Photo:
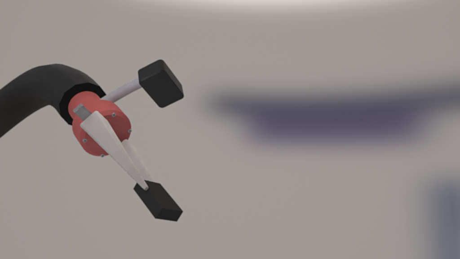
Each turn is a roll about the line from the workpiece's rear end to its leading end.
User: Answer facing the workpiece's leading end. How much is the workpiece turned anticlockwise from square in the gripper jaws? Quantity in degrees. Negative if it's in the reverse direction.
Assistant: 23
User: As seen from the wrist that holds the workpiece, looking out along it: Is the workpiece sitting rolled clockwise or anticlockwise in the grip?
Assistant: clockwise
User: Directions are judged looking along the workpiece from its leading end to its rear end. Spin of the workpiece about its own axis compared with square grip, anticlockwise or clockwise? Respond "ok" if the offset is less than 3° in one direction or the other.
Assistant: anticlockwise
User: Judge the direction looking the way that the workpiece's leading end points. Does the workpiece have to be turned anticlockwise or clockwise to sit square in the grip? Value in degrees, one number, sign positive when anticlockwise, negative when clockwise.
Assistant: 23
